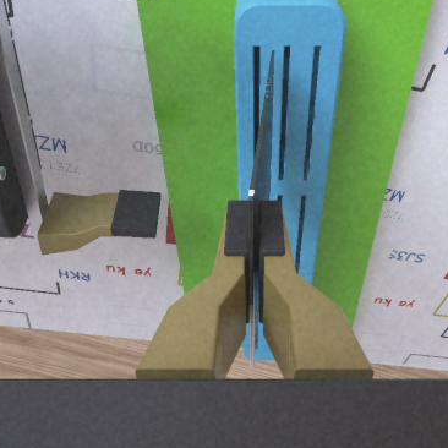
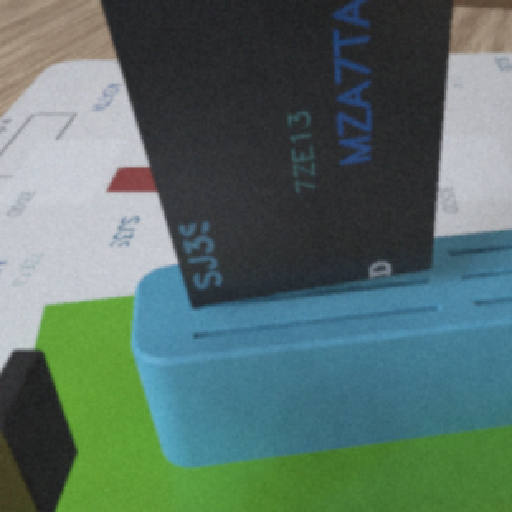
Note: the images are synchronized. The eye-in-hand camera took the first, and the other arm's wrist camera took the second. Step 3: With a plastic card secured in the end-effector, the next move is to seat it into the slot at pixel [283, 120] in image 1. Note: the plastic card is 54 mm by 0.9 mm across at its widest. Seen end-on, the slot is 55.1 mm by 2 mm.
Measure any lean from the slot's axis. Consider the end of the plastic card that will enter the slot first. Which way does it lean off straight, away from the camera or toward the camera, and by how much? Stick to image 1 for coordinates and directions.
Away from the camera, 4.0°
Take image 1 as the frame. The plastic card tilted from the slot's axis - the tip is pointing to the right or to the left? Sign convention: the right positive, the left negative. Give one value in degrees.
+4.2
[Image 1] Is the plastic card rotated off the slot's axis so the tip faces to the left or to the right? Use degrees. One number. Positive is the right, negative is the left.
+4.2
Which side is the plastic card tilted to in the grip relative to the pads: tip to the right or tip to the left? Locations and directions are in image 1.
right
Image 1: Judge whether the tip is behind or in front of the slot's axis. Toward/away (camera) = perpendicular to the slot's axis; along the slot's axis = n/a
in front
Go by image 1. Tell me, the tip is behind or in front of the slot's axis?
in front
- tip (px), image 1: (271, 125)
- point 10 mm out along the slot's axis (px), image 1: (285, 134)
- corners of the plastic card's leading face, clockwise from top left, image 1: (271, 54), (274, 54), (270, 184), (268, 184)
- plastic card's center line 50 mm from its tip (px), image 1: (262, 203)
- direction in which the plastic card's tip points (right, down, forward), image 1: [0.08, -0.63, 0.78]
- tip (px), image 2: (312, 288)
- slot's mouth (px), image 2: (312, 293)
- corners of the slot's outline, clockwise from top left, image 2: (195, 303), (424, 277), (427, 282), (195, 308)
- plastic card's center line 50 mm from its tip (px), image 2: (288, 53)
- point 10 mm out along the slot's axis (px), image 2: (311, 256)
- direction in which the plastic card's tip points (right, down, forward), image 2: [0.08, 0.64, 0.77]
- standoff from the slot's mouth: 5.0 mm
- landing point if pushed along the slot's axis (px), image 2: (312, 306)
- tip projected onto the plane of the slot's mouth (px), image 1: (270, 119)
